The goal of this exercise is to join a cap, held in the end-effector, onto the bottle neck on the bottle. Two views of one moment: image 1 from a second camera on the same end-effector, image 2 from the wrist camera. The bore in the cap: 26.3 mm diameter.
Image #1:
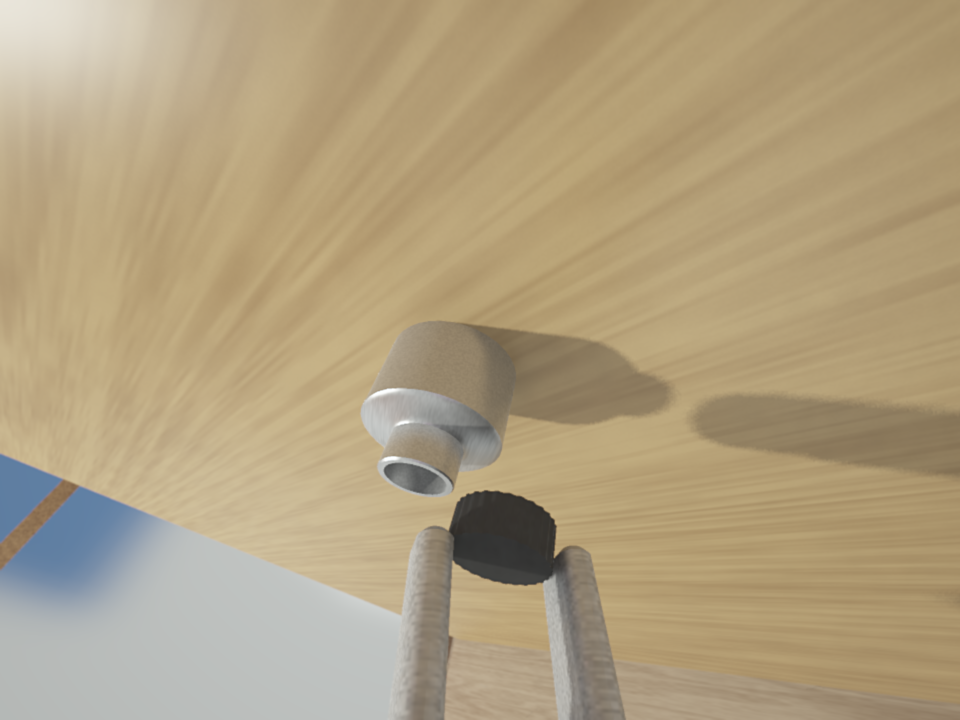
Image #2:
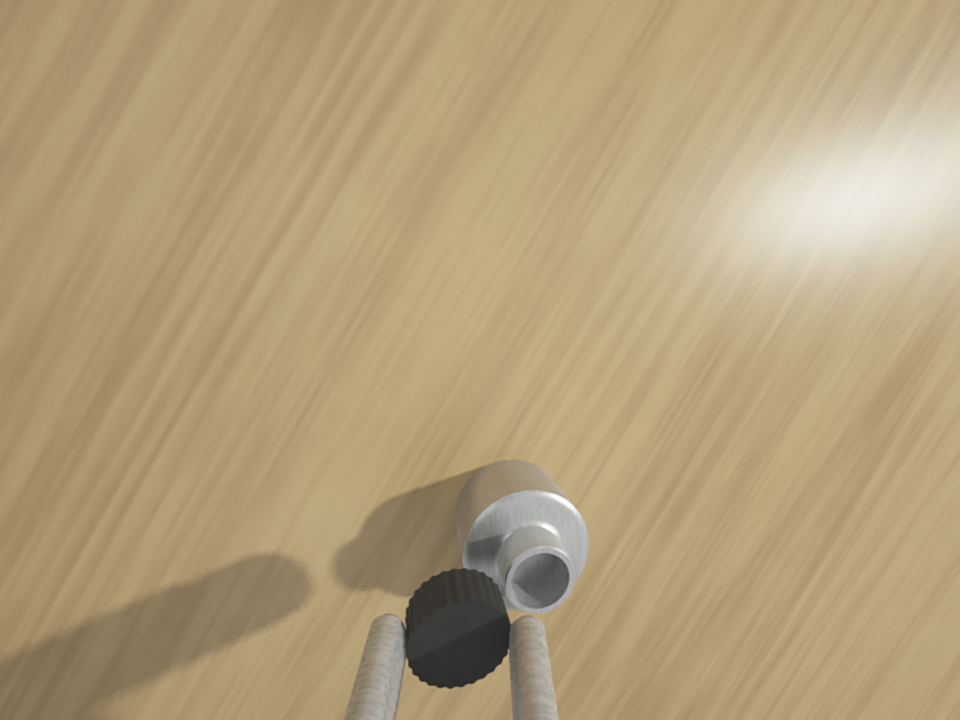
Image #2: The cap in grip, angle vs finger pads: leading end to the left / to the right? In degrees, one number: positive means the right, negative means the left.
-12
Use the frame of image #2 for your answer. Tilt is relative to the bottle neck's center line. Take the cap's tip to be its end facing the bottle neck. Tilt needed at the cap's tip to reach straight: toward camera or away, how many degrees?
Away, 7°
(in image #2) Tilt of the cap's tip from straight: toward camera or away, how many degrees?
Toward, 7°
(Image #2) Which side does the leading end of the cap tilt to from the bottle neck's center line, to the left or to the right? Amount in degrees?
left, 1°
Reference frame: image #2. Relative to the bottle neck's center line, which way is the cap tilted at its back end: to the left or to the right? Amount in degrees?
right, 1°
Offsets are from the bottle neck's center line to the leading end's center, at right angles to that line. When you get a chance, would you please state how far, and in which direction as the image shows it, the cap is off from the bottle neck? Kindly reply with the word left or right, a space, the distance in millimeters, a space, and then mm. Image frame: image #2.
left 28.6 mm
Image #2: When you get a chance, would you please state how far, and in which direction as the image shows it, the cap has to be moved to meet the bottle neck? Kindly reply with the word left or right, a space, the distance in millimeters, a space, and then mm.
right 28.6 mm
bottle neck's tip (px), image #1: (415, 479)
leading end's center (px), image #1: (504, 519)
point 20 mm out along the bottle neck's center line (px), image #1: (391, 547)
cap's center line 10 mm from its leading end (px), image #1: (498, 553)
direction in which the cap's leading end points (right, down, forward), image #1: [0.23, -0.64, 0.74]
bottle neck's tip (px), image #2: (540, 581)
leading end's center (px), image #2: (454, 609)
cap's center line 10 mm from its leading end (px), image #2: (459, 639)
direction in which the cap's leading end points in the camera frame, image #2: [-0.21, -0.24, 0.95]
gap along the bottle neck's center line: 4.2 mm
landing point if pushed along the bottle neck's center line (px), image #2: (453, 599)
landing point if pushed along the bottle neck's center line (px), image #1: (507, 505)
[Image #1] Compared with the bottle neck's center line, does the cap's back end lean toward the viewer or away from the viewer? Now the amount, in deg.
toward, 6°
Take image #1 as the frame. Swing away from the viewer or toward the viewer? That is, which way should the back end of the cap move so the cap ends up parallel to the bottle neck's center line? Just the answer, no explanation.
away
